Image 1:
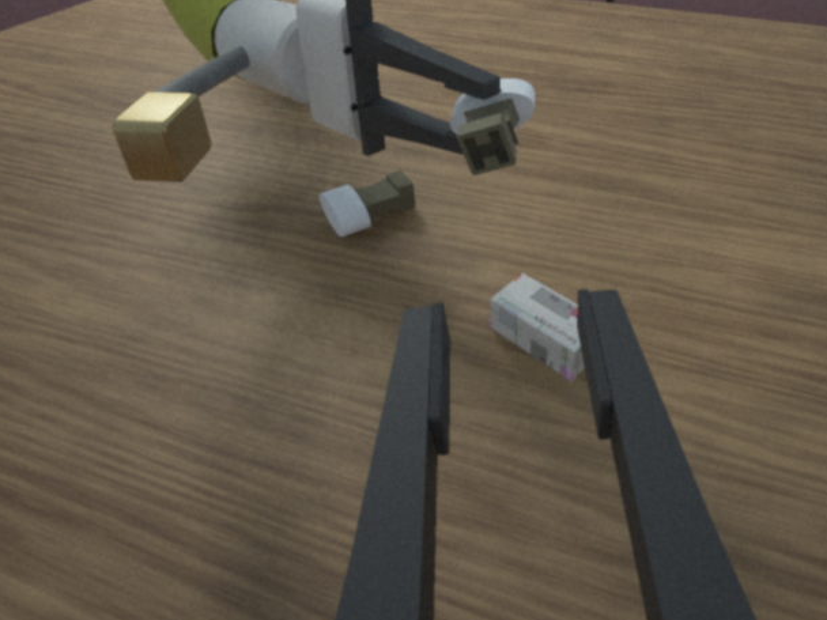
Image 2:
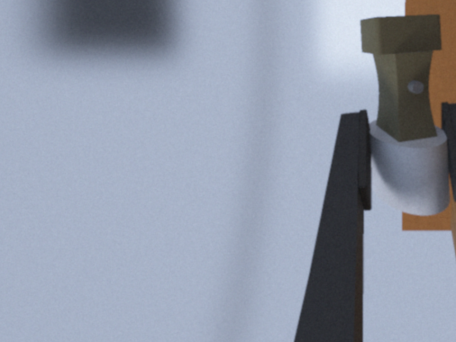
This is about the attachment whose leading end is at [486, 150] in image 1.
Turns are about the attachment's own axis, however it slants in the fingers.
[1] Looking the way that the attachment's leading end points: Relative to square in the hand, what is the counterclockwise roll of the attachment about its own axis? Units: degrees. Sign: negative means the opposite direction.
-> -18.7
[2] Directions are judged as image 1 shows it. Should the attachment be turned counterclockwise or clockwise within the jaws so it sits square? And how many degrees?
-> Clockwise, 18.7°
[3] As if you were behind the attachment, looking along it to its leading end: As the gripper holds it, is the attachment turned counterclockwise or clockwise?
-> Clockwise
